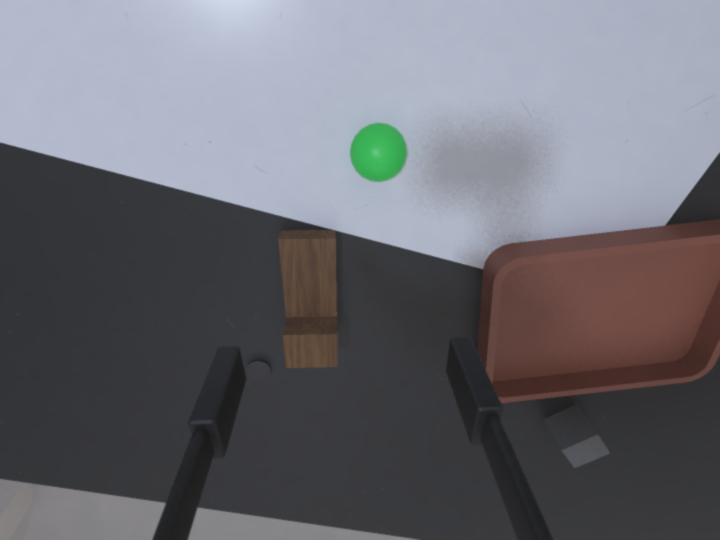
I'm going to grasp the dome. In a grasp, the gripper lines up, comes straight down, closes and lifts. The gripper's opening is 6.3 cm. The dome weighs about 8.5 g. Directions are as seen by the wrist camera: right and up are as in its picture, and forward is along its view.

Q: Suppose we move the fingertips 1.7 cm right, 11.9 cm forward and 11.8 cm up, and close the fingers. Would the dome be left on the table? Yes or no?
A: Yes
